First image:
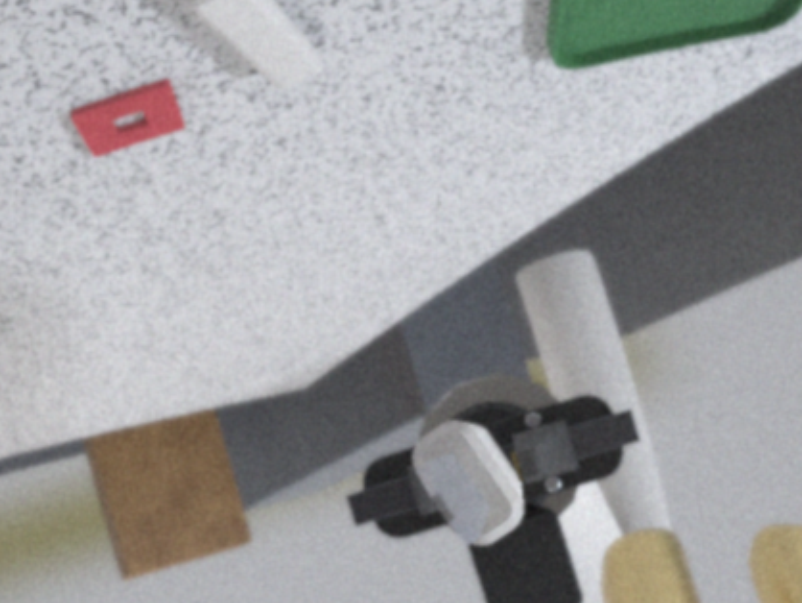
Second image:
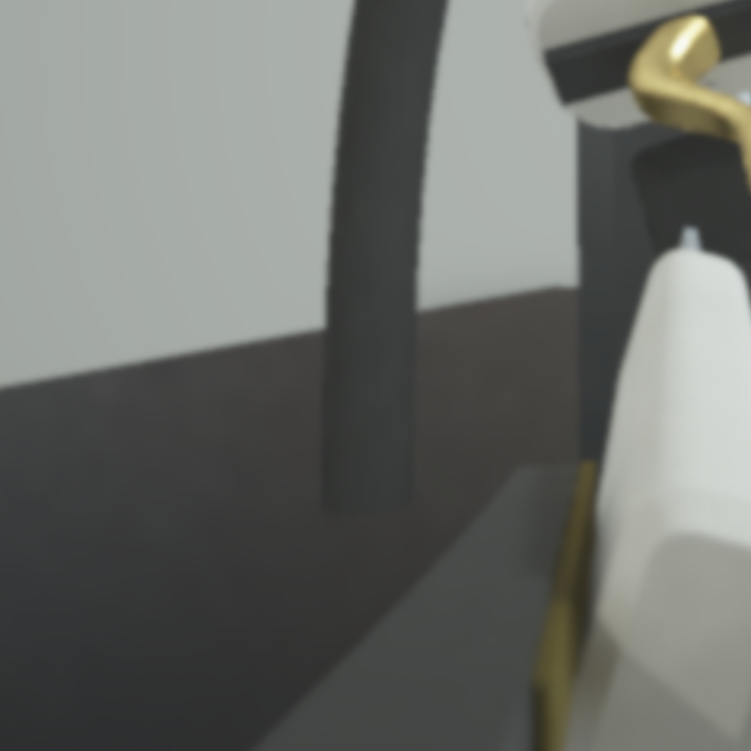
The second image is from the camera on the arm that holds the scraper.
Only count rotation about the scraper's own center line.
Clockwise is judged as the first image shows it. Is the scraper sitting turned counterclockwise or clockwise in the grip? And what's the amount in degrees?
17.7° counterclockwise

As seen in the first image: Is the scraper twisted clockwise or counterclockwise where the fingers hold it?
Counterclockwise

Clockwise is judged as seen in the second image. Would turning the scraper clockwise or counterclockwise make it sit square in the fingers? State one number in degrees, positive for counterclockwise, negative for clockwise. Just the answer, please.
17.7

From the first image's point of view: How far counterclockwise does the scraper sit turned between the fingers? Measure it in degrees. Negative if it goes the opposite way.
17.7
